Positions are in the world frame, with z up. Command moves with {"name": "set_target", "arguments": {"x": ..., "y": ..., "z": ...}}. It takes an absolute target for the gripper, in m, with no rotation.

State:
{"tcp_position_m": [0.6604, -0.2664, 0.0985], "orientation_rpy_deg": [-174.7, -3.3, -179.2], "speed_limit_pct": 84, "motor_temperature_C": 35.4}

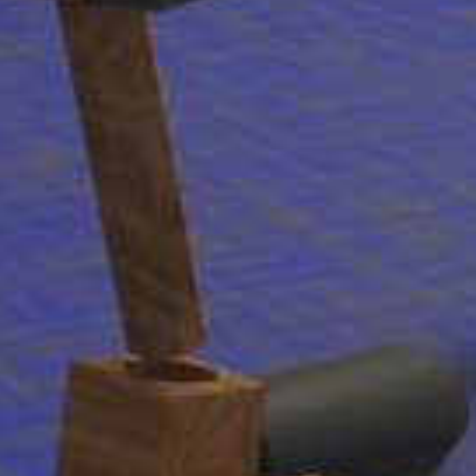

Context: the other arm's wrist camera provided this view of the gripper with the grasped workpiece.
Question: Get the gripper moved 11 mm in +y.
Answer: {"name": "set_target", "arguments": {"x": 0.6604, "y": -0.2554, "z": 0.0985}}
